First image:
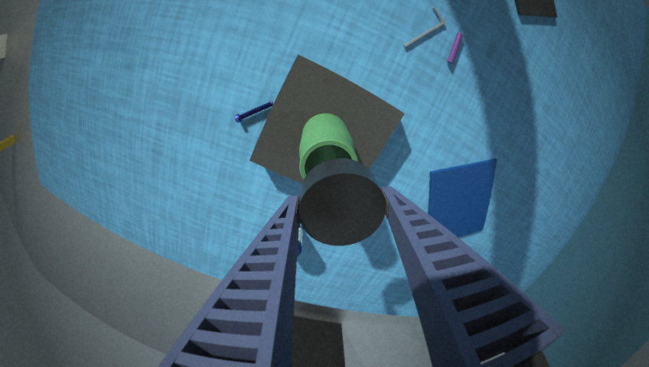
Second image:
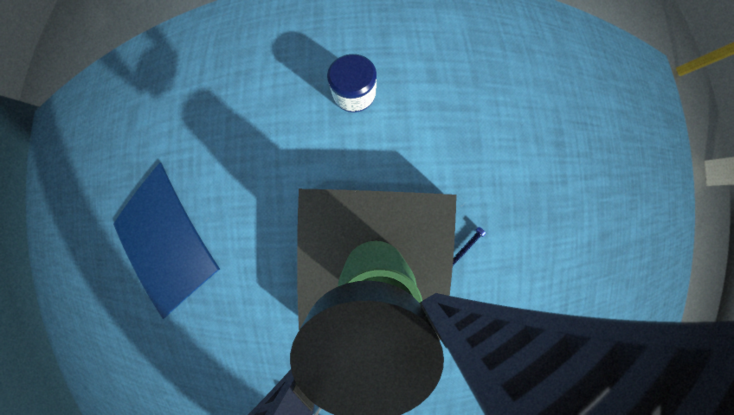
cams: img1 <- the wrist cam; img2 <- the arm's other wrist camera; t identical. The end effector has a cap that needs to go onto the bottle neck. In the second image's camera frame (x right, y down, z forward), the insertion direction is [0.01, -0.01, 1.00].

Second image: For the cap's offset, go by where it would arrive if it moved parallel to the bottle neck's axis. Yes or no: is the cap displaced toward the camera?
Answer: Yes
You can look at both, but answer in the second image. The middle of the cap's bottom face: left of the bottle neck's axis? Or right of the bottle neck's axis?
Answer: Left
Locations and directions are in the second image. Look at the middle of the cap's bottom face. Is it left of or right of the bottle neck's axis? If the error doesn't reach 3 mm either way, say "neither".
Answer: Left
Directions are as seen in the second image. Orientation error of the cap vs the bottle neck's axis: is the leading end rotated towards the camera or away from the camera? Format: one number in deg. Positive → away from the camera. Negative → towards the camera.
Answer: -1
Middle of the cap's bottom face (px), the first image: [339, 194]
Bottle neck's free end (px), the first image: [329, 168]
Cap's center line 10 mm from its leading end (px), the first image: [341, 205]
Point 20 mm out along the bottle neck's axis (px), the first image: [331, 184]
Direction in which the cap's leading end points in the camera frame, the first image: [-0.05, -0.47, 0.88]
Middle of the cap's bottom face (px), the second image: [367, 339]
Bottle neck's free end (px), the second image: [379, 310]
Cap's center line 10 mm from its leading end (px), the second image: [367, 357]
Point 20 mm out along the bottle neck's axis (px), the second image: [381, 333]
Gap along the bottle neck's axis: 25.4 mm
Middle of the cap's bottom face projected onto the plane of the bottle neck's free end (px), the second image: [367, 308]
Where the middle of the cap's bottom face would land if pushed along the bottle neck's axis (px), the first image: [335, 172]
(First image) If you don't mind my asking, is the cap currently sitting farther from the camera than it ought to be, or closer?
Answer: farther
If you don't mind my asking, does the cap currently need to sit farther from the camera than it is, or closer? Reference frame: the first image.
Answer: closer
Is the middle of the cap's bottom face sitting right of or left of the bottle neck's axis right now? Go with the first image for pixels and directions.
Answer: Right
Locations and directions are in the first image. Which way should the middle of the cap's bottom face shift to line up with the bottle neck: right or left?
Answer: Left
